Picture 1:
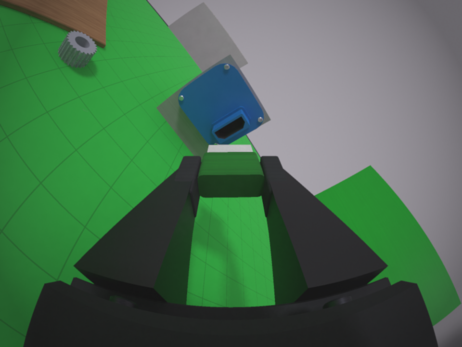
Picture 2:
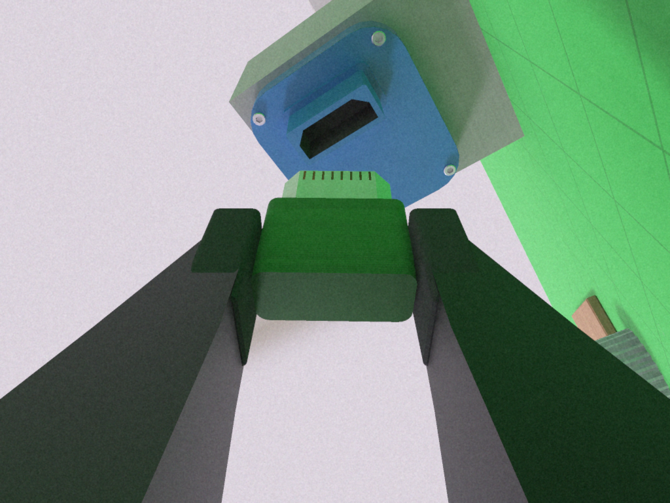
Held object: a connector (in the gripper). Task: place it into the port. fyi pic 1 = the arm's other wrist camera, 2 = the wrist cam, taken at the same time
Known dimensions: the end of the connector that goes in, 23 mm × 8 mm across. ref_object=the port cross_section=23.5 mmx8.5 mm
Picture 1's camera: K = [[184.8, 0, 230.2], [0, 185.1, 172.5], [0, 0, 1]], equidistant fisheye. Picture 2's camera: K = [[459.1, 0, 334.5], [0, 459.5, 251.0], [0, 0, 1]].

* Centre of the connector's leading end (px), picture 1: (229, 151)
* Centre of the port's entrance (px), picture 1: (230, 129)
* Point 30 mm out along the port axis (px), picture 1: (229, 145)
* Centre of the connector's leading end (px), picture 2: (337, 186)
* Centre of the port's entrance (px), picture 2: (335, 127)
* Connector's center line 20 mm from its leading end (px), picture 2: (335, 242)
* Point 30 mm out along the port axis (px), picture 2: (338, 177)
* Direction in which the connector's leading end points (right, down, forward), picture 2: [0.02, -0.63, 0.78]
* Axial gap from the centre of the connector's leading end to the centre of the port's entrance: 35.9 mm
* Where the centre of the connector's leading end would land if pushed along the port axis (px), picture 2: (333, 124)
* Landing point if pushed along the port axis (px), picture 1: (231, 130)
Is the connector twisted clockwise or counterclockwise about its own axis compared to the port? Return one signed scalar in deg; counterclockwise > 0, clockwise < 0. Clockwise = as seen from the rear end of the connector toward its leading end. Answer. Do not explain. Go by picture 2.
-33
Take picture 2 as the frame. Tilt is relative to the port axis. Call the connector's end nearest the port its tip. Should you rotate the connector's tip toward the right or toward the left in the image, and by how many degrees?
Toward the left, 3°
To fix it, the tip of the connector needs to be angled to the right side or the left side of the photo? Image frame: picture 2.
It needs to be angled to the left side.
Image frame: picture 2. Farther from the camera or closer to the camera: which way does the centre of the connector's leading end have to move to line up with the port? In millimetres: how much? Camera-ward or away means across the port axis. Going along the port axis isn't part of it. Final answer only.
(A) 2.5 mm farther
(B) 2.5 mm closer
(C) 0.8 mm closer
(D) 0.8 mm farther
D
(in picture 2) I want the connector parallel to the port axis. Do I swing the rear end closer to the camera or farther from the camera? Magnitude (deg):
2° closer
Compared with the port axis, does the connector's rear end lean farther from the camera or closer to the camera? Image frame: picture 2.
Farther
